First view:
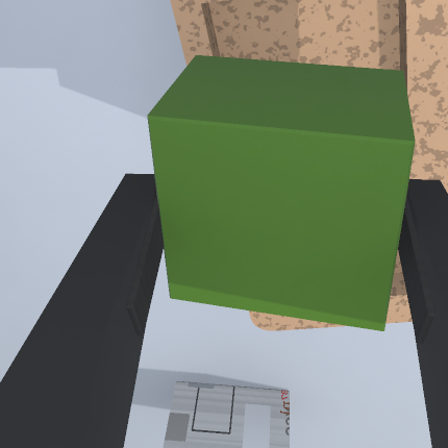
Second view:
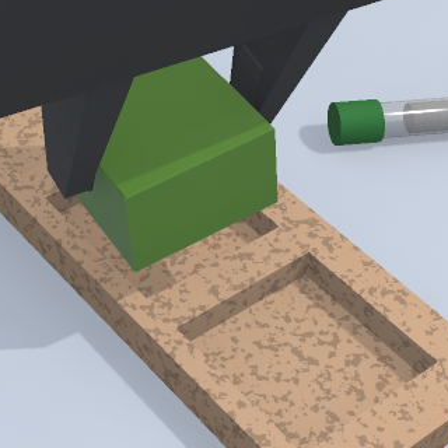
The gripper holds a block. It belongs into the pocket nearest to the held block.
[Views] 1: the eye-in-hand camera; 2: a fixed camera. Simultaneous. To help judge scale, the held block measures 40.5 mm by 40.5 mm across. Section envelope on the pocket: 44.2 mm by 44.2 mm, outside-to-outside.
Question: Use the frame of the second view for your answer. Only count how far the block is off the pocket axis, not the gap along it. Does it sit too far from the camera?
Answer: No.
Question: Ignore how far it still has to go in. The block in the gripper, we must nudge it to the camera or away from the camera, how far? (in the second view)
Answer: Away from the camera, 8.8 mm.
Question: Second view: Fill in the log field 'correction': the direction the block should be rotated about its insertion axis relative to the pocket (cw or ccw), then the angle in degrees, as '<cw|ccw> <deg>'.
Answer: ccw 8
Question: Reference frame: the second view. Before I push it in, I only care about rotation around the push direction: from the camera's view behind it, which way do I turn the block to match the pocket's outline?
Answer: Counterclockwise
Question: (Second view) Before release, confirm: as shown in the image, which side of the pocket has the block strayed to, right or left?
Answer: Right
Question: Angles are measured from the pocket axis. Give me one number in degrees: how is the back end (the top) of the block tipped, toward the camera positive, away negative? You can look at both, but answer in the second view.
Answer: +3°
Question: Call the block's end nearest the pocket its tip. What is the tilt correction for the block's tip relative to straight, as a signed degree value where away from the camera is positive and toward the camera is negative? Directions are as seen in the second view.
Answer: -3°
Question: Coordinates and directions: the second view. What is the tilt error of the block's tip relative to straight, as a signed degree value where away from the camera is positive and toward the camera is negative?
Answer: +3°
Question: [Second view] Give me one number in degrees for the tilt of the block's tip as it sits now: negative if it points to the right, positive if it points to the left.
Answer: -8°
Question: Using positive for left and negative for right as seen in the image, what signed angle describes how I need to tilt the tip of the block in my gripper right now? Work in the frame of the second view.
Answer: 8°
